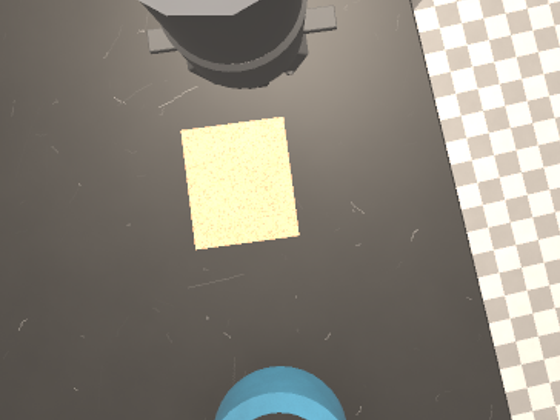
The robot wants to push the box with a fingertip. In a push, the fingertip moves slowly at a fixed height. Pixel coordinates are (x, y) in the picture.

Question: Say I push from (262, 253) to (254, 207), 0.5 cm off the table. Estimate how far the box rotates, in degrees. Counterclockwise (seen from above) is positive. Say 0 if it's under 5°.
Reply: 0
